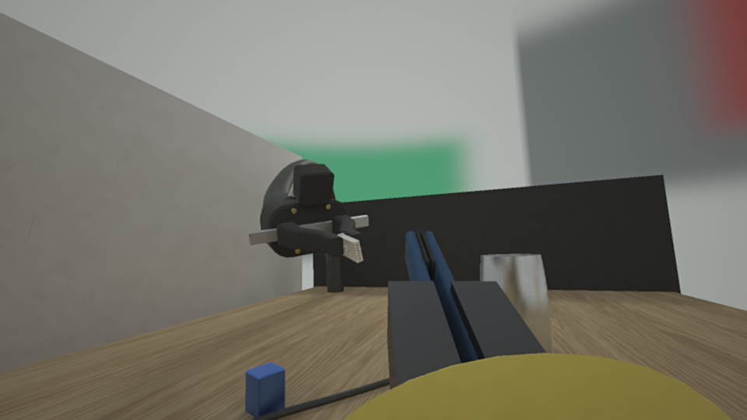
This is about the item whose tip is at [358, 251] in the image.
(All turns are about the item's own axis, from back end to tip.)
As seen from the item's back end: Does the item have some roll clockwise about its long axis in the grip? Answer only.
Yes
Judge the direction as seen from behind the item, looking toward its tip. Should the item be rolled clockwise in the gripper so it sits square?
No
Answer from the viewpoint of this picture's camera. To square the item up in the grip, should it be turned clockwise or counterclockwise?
Clockwise
